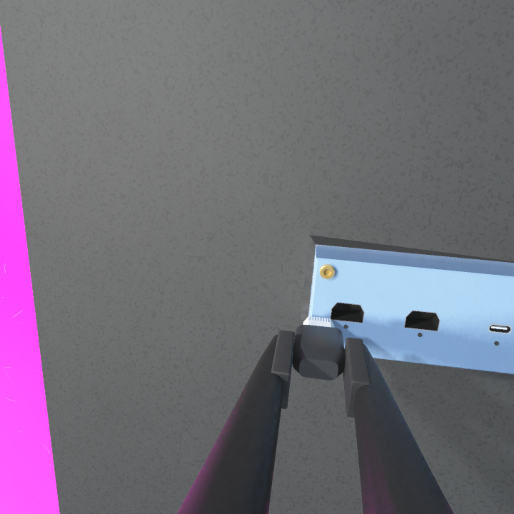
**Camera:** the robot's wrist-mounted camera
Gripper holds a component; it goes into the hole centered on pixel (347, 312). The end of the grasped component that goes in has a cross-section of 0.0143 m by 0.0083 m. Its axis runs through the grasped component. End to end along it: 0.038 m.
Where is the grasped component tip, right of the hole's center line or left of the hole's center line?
left
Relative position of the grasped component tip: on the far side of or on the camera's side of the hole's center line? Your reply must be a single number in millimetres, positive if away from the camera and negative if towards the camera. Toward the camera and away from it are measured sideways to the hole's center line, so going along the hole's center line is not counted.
5.1
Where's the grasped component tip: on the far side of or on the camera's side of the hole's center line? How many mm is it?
far side, 5.1 mm
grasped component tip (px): (318, 325)
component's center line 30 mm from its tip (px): (318, 358)
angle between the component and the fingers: 0 degrees
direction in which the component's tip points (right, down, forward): [0.13, -0.30, 0.94]
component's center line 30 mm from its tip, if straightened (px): (318, 358)
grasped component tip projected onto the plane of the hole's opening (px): (318, 323)
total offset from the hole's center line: 14.4 mm
